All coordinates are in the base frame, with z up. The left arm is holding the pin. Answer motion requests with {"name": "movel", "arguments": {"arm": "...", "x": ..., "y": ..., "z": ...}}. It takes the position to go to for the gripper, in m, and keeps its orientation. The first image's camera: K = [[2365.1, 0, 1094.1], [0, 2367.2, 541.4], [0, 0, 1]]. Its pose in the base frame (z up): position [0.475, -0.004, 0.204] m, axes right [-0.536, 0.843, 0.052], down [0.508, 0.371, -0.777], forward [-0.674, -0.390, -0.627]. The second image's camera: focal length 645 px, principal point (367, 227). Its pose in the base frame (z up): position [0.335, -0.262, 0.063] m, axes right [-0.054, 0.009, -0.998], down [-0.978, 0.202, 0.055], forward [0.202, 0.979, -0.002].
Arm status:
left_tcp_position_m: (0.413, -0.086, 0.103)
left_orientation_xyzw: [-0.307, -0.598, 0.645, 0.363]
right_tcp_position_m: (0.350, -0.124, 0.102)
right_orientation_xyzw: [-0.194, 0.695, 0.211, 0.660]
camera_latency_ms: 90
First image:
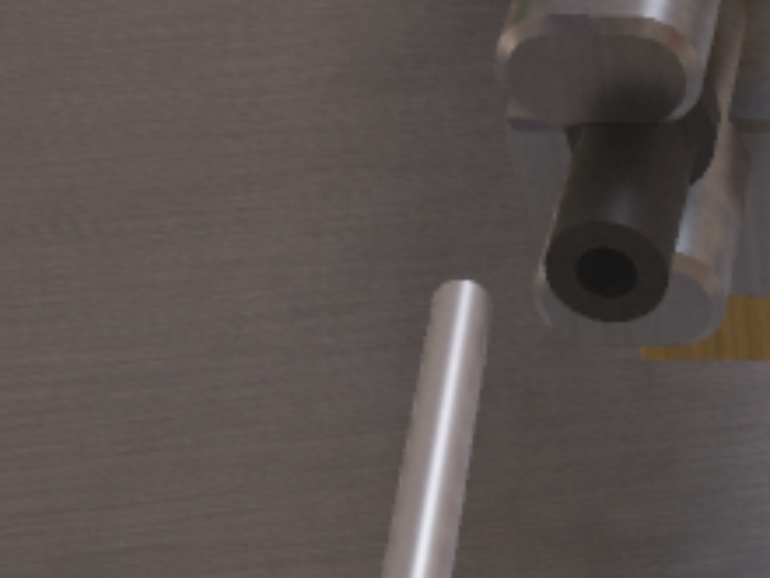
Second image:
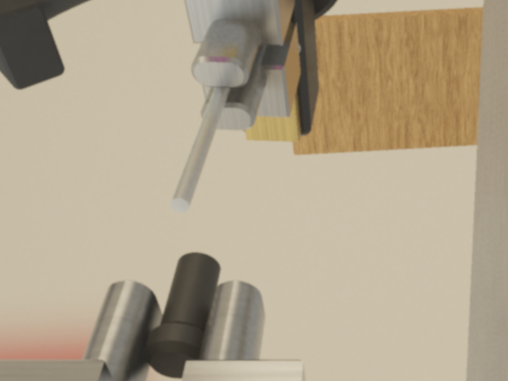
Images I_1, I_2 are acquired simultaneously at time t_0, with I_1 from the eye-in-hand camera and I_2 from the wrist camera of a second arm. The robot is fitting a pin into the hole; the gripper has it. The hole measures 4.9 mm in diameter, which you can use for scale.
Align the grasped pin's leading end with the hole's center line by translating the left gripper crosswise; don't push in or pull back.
{"name": "movel", "arguments": {"arm": "left", "x": 0.408, "y": -0.079, "z": 0.098}}
